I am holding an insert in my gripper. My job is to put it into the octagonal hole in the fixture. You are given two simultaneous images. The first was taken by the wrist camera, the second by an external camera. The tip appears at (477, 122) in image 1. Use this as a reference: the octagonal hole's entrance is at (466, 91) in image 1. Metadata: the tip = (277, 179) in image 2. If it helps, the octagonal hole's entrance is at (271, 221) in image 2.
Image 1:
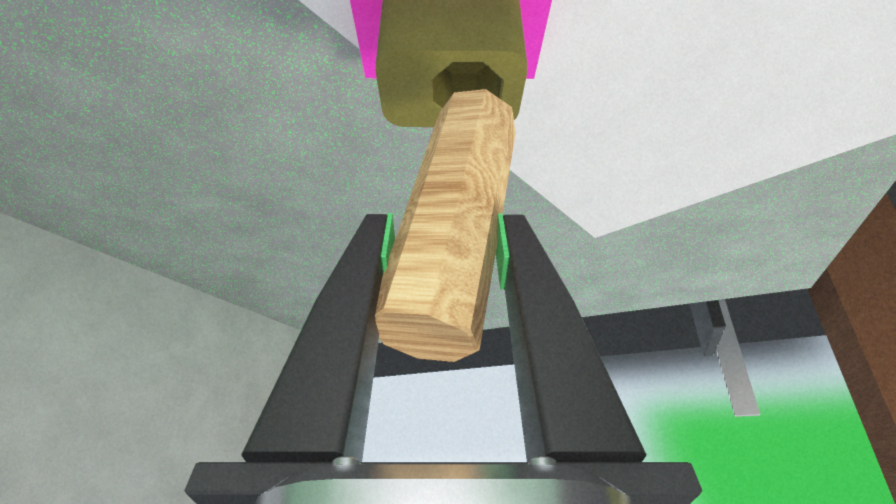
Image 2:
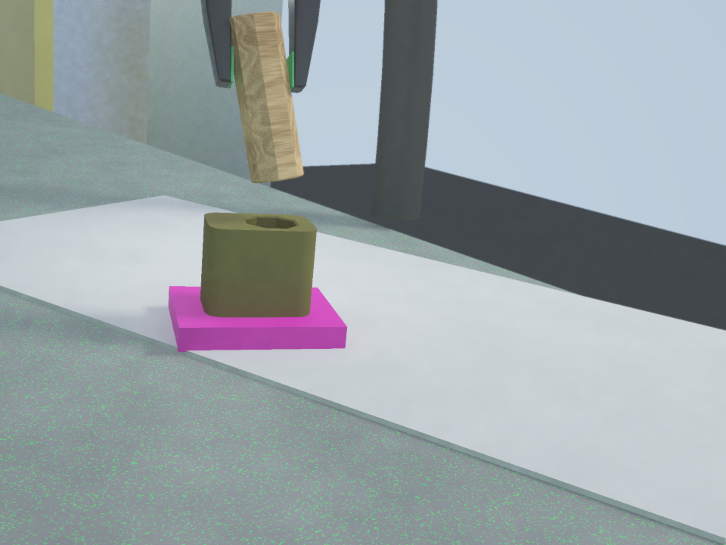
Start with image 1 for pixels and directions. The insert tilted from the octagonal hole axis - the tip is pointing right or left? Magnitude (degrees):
11° right

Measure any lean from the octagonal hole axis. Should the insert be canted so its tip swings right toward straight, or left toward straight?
Left

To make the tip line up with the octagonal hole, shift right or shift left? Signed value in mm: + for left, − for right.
4.4

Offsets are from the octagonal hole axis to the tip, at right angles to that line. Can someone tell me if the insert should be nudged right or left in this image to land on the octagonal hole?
It should be nudged left.

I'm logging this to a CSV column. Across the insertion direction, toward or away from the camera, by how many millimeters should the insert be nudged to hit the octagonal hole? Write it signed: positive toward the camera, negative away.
-7.3

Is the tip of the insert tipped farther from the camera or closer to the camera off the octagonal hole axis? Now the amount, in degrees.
10° farther
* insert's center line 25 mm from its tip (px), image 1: (467, 161)
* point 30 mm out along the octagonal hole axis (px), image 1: (467, 141)
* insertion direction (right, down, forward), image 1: [0.00, -0.89, 0.46]
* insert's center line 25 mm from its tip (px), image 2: (271, 140)
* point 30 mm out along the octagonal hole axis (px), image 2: (274, 175)
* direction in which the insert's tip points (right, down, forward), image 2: [0.14, 0.97, 0.18]
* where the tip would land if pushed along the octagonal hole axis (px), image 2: (275, 219)
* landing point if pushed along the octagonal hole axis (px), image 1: (475, 78)

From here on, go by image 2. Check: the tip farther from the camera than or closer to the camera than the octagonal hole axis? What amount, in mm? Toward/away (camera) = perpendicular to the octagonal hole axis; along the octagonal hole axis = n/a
8.2 mm farther

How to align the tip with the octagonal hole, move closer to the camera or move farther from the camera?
closer
